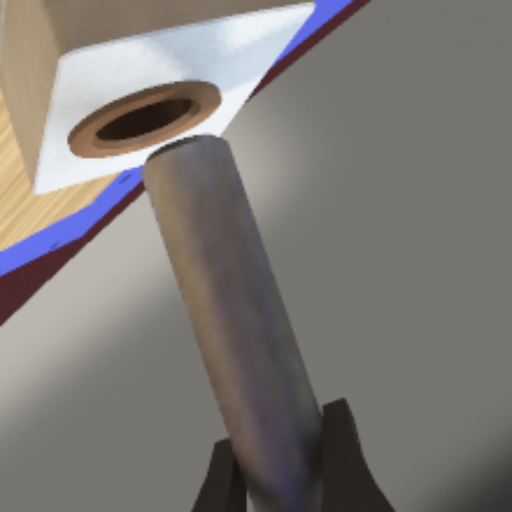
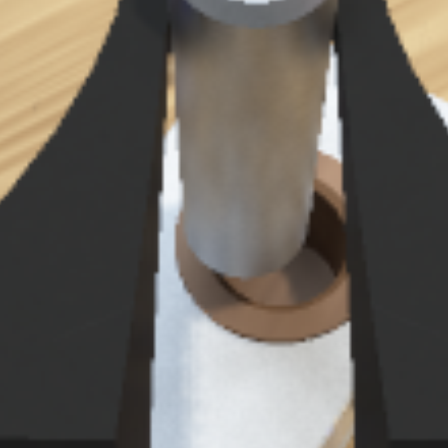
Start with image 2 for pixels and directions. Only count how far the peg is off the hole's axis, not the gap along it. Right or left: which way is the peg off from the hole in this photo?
It's off to the left.
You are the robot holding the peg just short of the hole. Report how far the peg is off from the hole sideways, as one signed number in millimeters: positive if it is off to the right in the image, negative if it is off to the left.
-5.5 mm
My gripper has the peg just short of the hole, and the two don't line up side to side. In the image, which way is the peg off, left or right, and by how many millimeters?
Left, 5.5 mm
